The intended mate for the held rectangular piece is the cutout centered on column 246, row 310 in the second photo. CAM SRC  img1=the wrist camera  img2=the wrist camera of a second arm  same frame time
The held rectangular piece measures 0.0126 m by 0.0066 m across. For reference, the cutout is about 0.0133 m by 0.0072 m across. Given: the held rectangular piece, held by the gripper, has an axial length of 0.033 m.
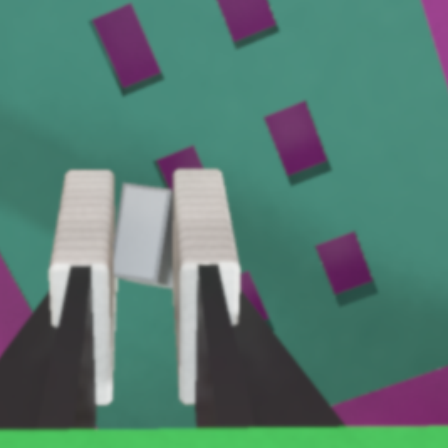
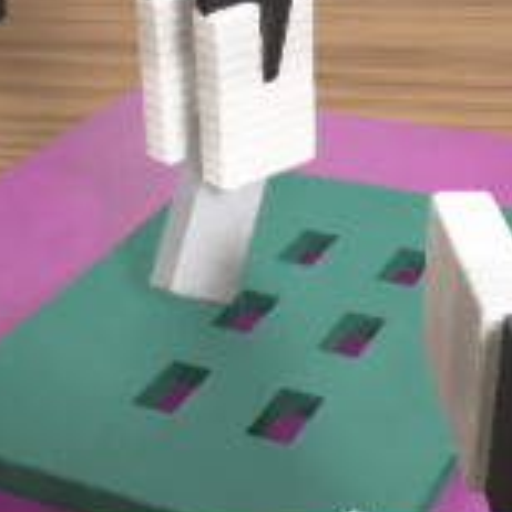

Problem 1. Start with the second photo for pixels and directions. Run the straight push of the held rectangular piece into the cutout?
No. Tilt the held rectangular piece's back end 18.6° to the left and 26.4° toward the viewer, pivoting on its tip. Twist it 30.2° anticlockwise, as seen from its back end. Shift the held rectangular piece 9.3 mm to the right and 2.7 mm away from the viewer. Then slide it straight in.
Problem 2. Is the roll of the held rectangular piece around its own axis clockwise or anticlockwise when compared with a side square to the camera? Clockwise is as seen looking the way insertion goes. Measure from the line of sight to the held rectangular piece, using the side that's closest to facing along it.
anticlockwise
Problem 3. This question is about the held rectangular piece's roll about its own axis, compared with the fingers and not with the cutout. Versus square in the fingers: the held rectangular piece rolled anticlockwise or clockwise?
clockwise
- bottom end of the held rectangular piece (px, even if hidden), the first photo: x=167, y=249
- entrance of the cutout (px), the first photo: x=188, y=187
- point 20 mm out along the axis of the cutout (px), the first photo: x=194, y=240
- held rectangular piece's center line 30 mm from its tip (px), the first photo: x=142, y=234
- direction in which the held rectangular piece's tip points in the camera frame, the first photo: [0.14, 0.08, 0.99]
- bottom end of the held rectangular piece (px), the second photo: x=190, y=296
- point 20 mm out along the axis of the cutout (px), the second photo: x=241, y=205
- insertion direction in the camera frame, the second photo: [0.06, 0.88, 0.48]
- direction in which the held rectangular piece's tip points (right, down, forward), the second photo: [-0.26, 0.96, 0.04]
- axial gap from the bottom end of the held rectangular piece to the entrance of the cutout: 4.9 mm
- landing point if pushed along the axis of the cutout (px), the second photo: x=191, y=322
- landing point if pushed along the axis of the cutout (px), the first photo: x=166, y=236
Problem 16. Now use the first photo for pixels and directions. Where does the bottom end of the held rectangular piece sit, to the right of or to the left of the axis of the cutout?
left
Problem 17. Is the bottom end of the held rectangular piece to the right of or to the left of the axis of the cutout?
left
